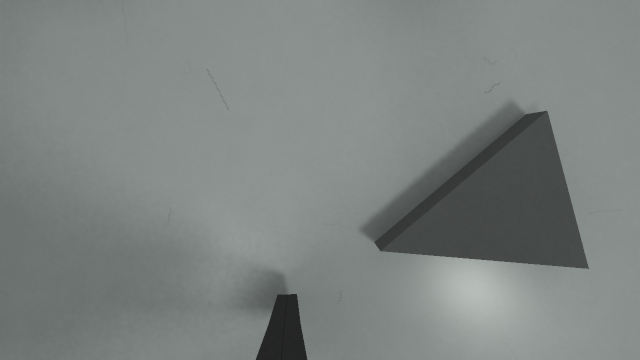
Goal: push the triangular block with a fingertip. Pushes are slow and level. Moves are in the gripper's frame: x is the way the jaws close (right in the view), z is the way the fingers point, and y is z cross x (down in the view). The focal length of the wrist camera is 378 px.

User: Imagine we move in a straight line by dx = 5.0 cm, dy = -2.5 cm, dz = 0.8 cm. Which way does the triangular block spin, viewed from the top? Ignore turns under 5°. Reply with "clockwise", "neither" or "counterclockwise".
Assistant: clockwise

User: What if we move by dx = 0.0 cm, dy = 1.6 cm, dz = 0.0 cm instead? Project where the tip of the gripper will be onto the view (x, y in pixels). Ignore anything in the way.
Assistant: [290, 338]
